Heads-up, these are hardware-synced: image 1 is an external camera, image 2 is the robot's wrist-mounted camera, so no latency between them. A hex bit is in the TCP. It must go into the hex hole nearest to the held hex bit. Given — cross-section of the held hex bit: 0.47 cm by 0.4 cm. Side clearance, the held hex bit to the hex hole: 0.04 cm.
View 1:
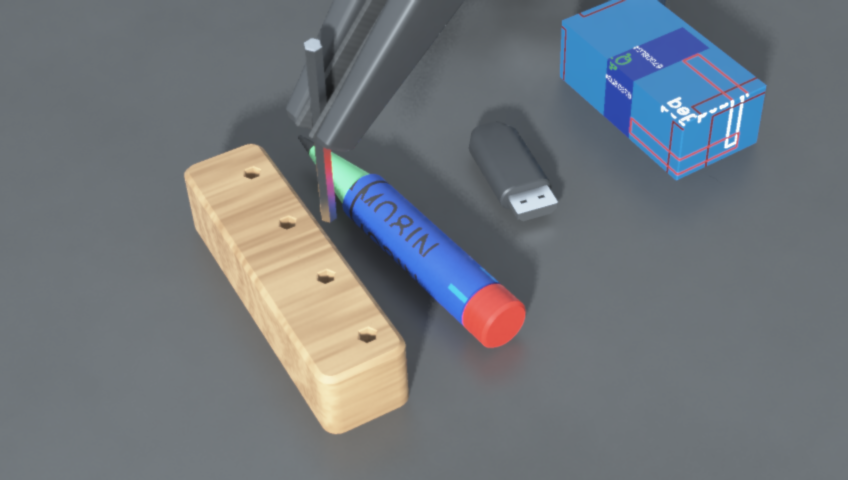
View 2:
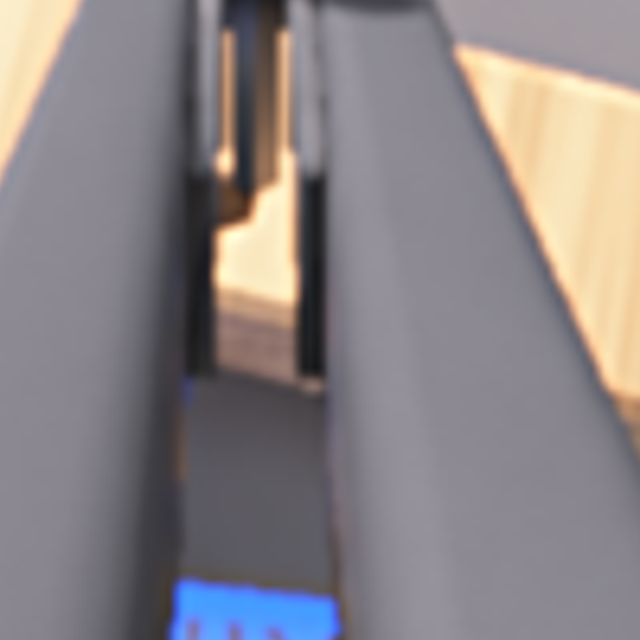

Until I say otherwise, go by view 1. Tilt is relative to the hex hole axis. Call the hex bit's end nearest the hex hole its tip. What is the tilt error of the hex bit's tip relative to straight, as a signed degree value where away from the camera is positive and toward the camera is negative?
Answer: +8.1°
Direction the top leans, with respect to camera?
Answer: Toward the camera.
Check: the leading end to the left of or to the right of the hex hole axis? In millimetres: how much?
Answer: 2.8 mm right
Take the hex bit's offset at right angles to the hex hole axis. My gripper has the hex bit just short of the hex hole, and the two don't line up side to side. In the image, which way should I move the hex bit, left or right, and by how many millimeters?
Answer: Left, 2.8 mm
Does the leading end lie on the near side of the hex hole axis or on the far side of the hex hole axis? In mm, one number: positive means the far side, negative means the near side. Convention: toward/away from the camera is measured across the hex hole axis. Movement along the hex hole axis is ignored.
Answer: 1.1
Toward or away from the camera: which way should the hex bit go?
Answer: Toward the camera
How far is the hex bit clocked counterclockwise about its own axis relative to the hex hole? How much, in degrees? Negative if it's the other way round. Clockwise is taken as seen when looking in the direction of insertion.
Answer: 12.9
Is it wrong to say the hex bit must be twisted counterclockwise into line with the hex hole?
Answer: Yes
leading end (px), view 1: (328, 216)
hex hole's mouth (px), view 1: (325, 276)
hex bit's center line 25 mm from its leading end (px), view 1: (323, 158)
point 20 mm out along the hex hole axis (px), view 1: (319, 227)
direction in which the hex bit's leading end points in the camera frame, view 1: [0.00, 0.61, 0.79]
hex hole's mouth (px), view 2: (231, 200)
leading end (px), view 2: (255, 169)
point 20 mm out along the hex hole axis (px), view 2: (260, 139)
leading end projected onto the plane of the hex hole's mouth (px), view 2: (223, 236)
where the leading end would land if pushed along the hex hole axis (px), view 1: (335, 272)
